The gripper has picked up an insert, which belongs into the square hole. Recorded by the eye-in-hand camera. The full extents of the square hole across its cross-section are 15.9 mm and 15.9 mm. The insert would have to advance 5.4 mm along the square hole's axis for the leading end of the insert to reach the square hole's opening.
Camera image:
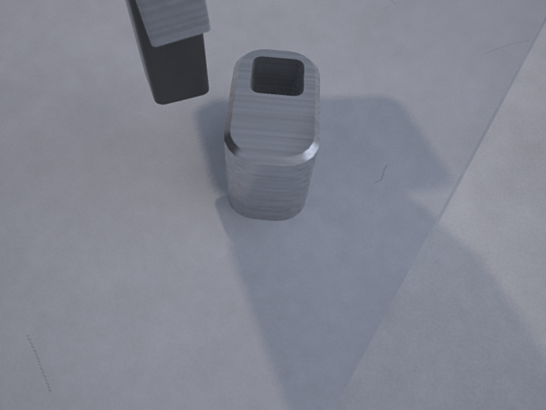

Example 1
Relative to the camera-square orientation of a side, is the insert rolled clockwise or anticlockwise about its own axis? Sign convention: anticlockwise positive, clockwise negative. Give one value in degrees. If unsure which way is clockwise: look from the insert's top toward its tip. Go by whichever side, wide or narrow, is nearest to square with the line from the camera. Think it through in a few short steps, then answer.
Across its tip, its midline runs from x=149, y=87 to x=203, y=74
Square to the camera, that would run from x=148, y=84 to x=204, y=76
So it's rolled about 8° anticlockwise
Answer: 8
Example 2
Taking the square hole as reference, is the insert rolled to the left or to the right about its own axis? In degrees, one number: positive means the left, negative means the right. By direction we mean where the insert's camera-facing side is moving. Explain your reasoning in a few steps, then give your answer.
Across its tip, its midline runs from x=149, y=87 to x=203, y=74
Matched to the square hole, that would run from x=149, y=78 to x=204, y=82
So it's rolled about 25° to the right
Answer: -25
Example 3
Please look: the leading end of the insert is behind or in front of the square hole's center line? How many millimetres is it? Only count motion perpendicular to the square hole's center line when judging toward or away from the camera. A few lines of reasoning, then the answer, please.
Tip at x=176, y=80, square hole at x=277, y=75
Gap along the axis ≈ 5.4 mm
Pushed straight in, it lands at x=179, y=95
Its miss has a component of 19.0 px toward the viewer
Scale that way ≈ 2.43 px/mm
Offset = 19.0 / 2.43 = 7.8 mm
Answer: 7.8 mm in front
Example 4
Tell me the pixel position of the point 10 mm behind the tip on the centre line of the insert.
x=171, y=50
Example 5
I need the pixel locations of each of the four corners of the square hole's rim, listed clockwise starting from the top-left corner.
x=253, y=55, x=304, y=60, x=303, y=96, x=249, y=92
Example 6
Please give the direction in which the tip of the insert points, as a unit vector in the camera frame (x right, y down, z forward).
[-0.05, 0.51, 0.86]
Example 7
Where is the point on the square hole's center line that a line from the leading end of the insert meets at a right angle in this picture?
x=279, y=61
